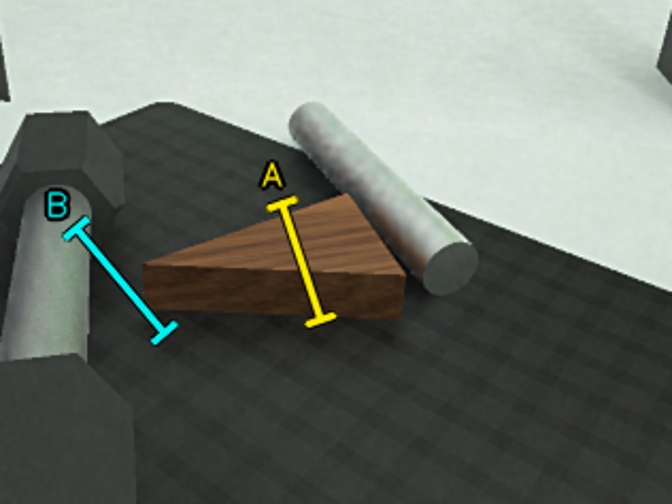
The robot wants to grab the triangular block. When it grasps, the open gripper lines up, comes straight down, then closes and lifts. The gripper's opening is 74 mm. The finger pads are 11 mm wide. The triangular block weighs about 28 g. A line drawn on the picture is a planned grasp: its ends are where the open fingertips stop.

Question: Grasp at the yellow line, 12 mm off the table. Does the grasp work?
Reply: Yes.
